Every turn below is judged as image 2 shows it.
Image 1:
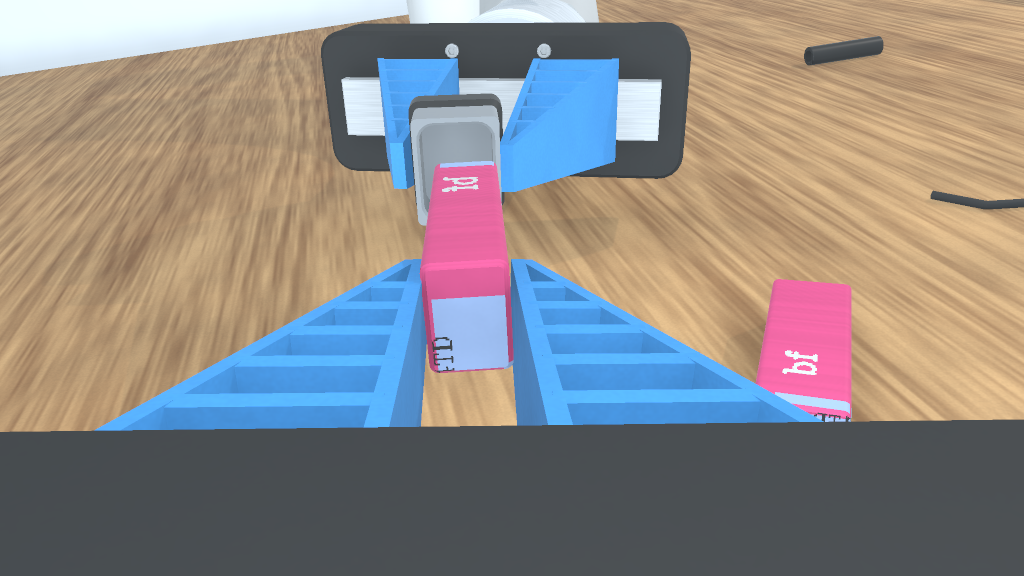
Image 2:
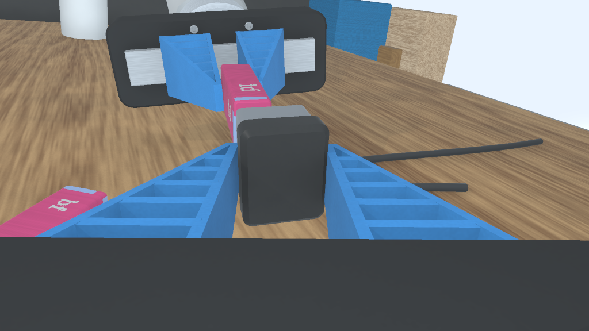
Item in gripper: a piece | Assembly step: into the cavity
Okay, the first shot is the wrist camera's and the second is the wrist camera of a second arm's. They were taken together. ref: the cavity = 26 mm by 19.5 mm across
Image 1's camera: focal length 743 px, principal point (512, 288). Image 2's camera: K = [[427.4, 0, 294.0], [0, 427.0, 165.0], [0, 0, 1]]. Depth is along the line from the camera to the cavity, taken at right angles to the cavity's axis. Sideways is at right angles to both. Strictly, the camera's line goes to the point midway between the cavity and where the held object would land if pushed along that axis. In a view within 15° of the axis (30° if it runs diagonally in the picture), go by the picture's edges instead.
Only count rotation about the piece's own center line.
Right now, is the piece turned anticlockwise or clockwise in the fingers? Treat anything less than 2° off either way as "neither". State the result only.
Clockwise
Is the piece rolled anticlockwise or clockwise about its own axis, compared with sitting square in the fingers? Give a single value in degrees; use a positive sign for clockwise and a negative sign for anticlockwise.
4
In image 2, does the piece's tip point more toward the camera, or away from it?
Toward
